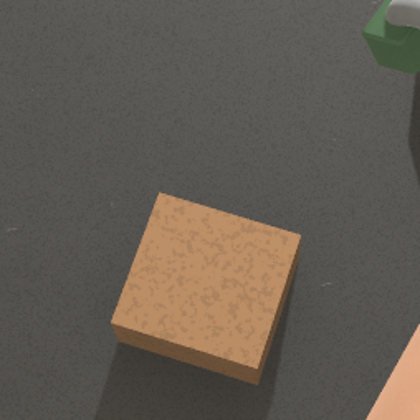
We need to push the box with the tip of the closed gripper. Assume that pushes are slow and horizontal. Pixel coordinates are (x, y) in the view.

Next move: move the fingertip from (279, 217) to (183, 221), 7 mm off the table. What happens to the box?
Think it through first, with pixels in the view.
In the view, it goes mostly left.
The center of mass is at (208, 288). Projected to the push's height, it's at (209, 295).
The push's line passes above the center of mass.
Pushing left, above the center of mass, turns it counterclockwise.
Answer: It slides, and turns counterclockwise by about 15° (seen from above).
